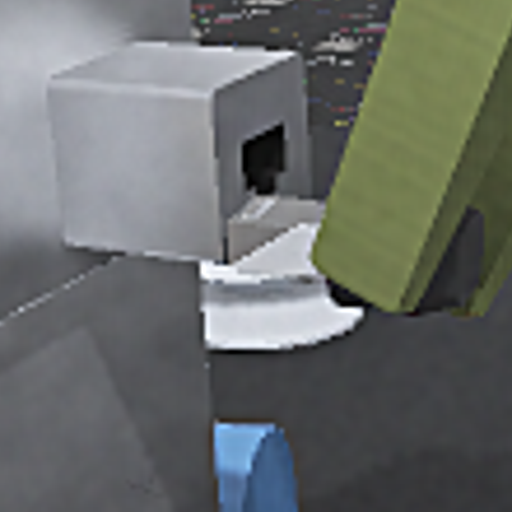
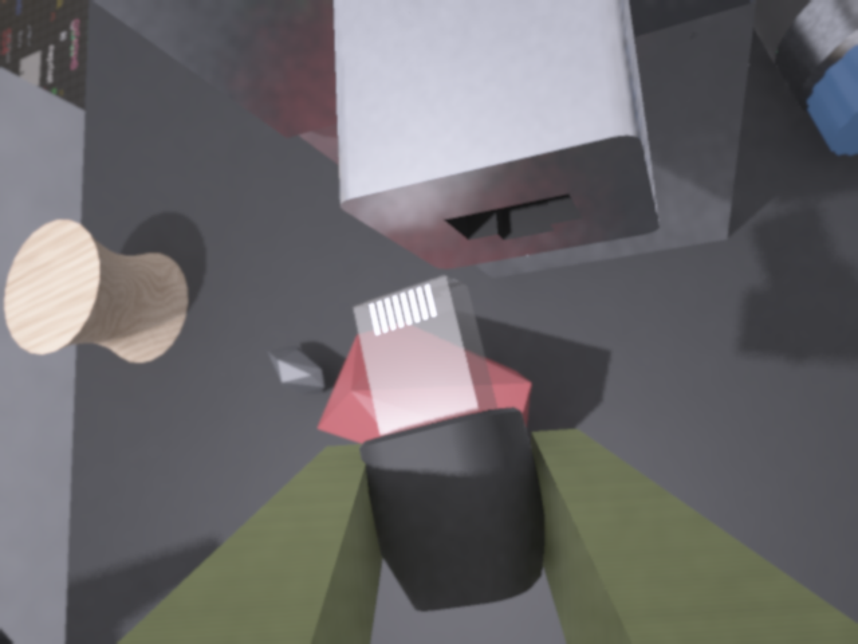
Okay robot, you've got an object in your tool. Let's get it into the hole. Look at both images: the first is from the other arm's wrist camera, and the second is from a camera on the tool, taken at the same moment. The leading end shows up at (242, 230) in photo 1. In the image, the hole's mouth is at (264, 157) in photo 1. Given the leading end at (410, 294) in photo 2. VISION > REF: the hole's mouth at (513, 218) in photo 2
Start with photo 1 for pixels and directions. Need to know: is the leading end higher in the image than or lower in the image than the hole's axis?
Lower
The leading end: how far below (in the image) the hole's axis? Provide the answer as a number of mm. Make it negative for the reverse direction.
10
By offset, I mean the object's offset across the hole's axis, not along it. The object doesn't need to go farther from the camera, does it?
Yes, it does.
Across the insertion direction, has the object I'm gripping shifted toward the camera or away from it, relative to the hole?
It has shifted toward the camera.
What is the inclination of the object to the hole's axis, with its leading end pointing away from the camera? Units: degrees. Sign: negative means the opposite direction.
-10
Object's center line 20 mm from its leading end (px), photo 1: (380, 247)
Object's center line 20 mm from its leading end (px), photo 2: (451, 469)
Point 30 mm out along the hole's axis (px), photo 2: (542, 537)
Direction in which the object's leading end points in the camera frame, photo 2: [-0.22, -0.95, 0.20]
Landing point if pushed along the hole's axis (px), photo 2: (408, 258)
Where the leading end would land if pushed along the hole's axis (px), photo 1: (215, 226)
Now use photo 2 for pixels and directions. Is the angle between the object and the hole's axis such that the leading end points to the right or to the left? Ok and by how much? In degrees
10° left
